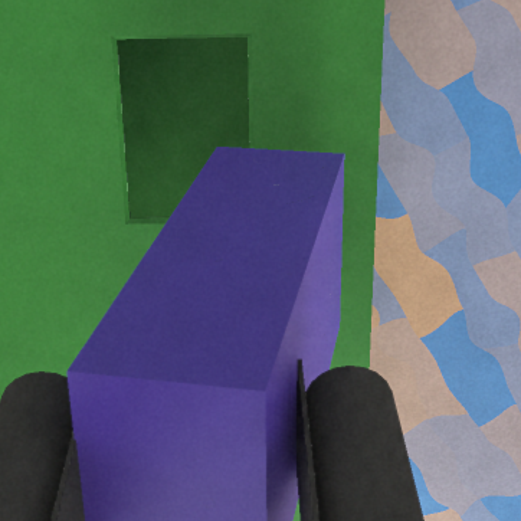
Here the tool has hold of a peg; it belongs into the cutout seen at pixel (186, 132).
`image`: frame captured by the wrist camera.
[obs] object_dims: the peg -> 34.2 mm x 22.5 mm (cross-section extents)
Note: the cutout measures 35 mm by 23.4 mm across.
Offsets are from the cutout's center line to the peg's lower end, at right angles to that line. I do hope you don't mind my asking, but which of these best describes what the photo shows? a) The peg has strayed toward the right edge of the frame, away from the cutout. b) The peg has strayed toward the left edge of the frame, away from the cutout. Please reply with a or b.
a
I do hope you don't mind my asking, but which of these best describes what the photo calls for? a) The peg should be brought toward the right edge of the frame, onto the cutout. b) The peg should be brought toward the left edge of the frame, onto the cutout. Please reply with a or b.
b
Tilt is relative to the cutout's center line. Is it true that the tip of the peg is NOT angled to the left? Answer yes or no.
yes
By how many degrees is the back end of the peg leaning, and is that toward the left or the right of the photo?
12°, toward the left.
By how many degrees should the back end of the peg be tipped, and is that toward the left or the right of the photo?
12°, toward the right.
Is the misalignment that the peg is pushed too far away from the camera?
Yes
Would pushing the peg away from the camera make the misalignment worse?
Yes
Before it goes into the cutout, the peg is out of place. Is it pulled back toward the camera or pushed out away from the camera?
Pushed out
